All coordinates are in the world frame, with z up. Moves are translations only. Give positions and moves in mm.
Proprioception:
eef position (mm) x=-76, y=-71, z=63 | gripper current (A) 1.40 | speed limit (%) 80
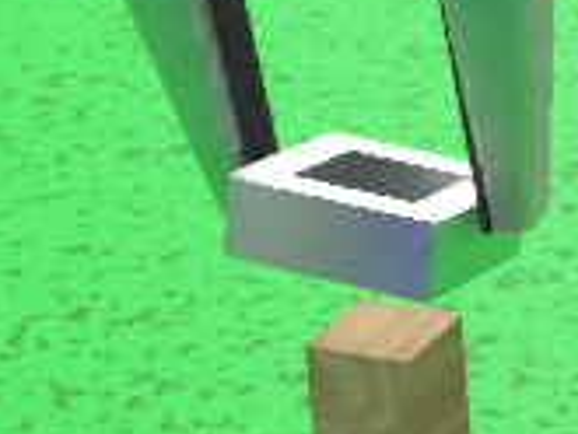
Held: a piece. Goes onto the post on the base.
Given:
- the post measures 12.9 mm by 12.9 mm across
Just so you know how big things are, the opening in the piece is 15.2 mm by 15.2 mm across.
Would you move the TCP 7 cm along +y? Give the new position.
x=-76, y=-1, z=63
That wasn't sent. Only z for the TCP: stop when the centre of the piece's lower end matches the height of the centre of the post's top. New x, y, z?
x=-76, y=-71, z=54
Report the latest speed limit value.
80%
